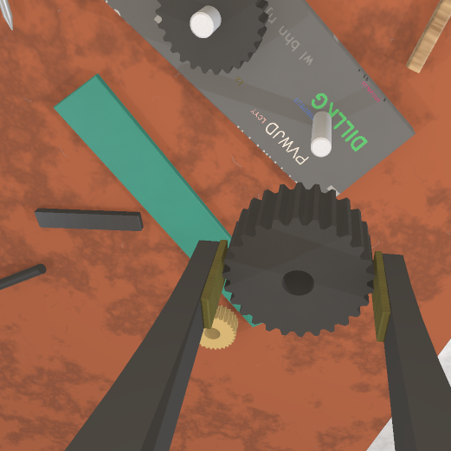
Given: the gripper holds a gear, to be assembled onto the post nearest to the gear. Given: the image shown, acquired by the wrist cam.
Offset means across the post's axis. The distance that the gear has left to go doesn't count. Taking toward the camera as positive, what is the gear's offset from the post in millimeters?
-4 mm
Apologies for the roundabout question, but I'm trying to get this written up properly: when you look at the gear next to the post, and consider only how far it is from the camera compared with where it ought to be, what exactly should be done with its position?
Move it closer to the camera
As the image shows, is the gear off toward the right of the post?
No
